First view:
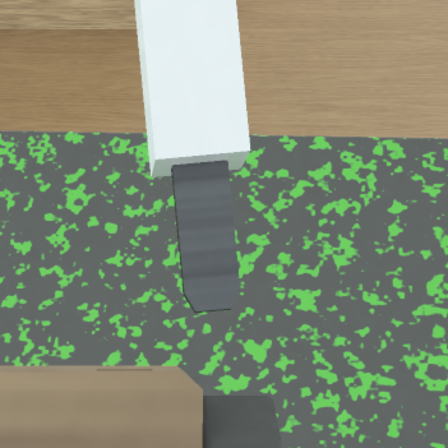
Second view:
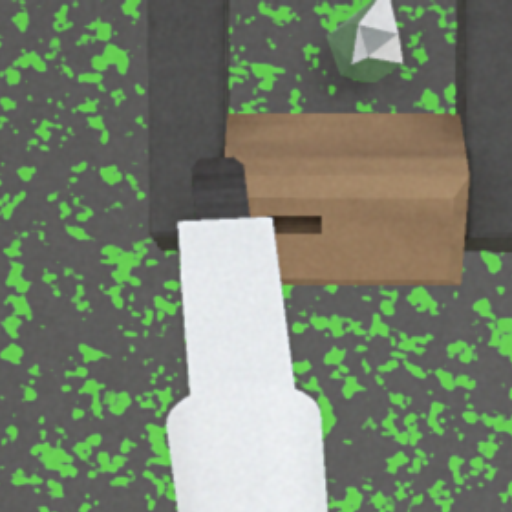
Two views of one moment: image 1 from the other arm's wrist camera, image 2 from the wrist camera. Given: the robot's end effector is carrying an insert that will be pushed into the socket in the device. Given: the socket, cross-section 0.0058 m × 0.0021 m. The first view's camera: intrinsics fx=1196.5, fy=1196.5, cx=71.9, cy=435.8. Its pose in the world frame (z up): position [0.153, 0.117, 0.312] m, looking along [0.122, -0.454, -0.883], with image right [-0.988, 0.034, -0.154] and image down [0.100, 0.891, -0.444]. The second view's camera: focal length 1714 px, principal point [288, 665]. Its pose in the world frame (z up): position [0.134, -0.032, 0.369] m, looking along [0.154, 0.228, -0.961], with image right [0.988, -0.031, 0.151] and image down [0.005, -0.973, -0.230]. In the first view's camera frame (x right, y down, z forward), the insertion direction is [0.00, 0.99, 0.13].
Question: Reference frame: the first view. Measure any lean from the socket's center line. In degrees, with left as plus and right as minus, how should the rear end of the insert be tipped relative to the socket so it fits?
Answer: -6°
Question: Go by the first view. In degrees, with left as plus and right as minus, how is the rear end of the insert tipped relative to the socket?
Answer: +6°
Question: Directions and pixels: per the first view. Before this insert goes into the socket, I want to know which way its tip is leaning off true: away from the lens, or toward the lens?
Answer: Toward the lens
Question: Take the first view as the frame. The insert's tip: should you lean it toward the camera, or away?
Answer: away
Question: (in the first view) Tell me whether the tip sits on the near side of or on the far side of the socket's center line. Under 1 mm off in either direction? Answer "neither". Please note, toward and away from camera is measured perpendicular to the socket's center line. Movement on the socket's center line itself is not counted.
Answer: Near side
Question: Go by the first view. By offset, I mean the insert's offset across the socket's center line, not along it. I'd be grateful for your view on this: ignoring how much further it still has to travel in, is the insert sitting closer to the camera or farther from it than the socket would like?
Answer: closer
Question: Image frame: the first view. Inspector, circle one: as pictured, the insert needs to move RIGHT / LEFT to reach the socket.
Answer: Left
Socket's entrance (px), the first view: [125, 369]
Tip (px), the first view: [213, 310]
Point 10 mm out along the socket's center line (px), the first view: [125, 271]
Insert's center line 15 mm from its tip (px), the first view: [198, 151]
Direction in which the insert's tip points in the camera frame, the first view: [0.09, 1.00, -0.03]
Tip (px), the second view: [216, 161]
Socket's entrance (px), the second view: [294, 224]
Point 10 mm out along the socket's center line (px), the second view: [294, 272]
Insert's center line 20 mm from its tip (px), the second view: [230, 291]
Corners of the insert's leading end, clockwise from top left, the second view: [199, 158], [233, 156], [233, 165], [199, 166]
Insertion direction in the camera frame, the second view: [0.00, -0.68, 0.74]
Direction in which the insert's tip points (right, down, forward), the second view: [-0.09, -0.78, 0.62]
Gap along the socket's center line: 0.0062 m
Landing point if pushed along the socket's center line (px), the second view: [218, 133]
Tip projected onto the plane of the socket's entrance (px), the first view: [212, 377]
